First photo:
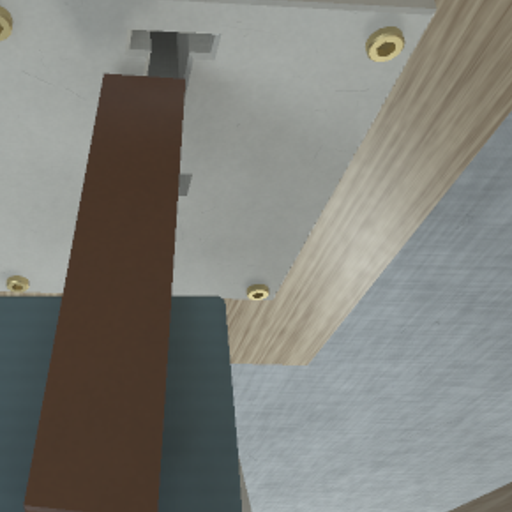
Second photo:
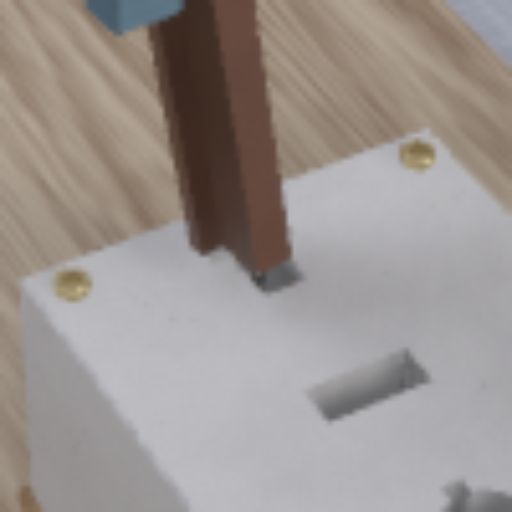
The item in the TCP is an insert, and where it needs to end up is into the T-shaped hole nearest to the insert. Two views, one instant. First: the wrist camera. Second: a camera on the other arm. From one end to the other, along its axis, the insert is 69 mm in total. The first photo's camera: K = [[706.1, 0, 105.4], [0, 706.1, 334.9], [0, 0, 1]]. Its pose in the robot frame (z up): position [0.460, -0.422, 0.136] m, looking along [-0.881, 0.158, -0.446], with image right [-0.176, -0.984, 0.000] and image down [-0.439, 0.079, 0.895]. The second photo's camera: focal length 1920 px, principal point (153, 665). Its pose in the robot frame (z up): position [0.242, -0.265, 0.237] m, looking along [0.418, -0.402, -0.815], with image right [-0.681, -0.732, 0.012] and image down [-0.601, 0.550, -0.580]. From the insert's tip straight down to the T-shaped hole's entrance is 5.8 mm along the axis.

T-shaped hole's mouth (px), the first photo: (167, 68)
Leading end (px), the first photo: (142, 110)
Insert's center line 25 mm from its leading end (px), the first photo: (128, 223)
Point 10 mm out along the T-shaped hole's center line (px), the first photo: (170, 117)
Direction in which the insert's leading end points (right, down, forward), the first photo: [0.11, -0.80, 0.59]
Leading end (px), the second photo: (250, 248)
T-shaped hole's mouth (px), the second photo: (260, 257)
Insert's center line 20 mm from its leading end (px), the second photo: (230, 124)
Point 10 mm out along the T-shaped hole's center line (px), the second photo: (264, 202)
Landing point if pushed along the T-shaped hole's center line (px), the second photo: (248, 279)
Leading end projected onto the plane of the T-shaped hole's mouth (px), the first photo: (141, 82)
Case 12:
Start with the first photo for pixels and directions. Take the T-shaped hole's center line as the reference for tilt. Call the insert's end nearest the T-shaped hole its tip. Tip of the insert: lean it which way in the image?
Left
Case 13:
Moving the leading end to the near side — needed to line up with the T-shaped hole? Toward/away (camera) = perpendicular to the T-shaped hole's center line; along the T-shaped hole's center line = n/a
Yes
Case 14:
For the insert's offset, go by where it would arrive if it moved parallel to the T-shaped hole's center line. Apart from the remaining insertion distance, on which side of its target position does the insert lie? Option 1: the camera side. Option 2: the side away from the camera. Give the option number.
2
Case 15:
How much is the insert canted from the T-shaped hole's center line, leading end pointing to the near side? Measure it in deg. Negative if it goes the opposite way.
-10.8
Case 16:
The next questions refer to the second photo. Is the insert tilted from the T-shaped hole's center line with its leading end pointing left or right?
Right
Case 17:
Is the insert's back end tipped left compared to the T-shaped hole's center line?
Yes
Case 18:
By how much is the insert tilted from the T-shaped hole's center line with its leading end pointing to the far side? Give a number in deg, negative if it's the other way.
-4.5
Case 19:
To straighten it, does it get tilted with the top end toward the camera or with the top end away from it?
Top toward
